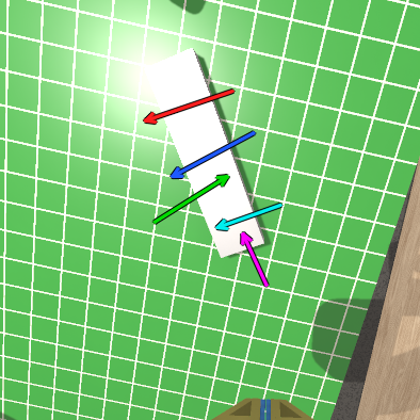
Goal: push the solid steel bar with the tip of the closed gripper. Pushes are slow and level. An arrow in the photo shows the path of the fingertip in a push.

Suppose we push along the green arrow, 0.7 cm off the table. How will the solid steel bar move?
It slides, and turns counterclockwise by about 25° (seen from above).
